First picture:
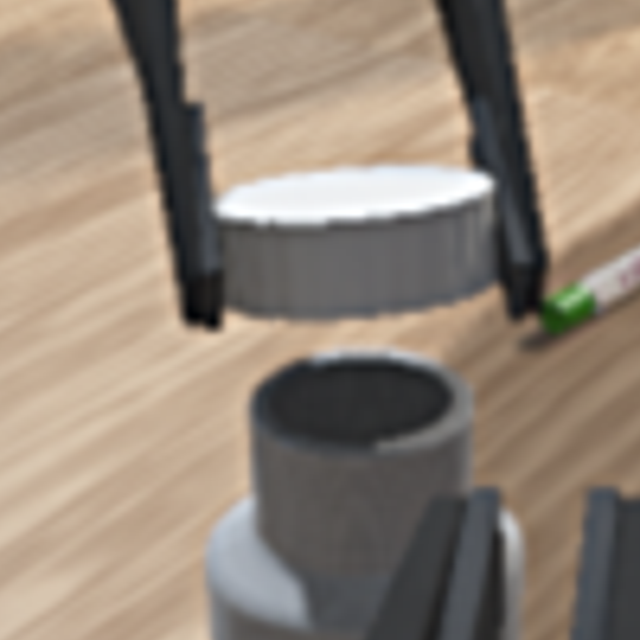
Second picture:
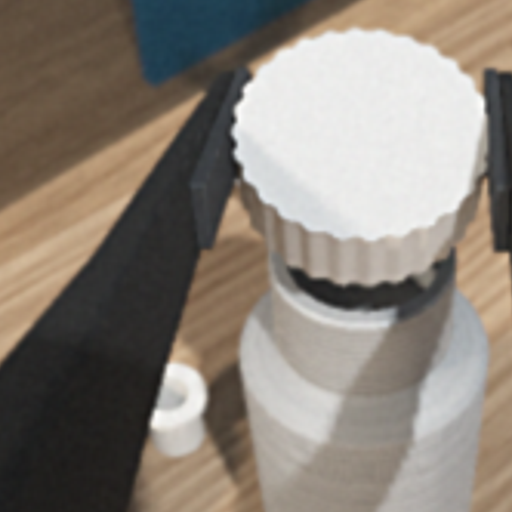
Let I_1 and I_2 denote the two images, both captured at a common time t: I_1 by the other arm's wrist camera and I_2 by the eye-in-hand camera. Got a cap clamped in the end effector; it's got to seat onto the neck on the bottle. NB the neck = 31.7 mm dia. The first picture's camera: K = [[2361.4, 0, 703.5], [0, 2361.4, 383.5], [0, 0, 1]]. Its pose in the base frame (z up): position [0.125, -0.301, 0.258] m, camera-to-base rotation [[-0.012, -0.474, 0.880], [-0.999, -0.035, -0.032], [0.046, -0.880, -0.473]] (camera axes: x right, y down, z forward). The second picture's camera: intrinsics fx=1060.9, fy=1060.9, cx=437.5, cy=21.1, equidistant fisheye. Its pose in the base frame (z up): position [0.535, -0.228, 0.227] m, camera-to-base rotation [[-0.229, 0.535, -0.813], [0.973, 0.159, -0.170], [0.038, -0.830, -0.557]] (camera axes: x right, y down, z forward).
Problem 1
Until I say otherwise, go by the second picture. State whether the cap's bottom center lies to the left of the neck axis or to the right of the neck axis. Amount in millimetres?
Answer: Left, 0.2 mm
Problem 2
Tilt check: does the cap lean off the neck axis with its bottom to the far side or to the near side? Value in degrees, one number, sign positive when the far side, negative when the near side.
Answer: 14
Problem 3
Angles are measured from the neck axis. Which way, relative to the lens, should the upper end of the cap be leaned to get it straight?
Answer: Away from the lens
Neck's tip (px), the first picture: [361, 398]
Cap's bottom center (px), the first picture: [360, 289]
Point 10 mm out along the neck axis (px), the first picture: [360, 334]
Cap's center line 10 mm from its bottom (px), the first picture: [353, 217]
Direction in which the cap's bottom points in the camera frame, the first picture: [0.05, 0.96, 0.26]
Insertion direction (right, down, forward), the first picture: [-0.05, 0.88, 0.47]
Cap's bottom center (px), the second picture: [360, 178]
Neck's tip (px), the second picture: [362, 253]
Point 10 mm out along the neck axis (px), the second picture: [362, 210]
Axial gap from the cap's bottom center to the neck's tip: 17.0 mm
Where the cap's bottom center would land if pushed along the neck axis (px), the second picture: [361, 252]
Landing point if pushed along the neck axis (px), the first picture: [363, 398]
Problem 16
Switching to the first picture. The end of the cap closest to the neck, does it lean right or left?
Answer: It leans right.
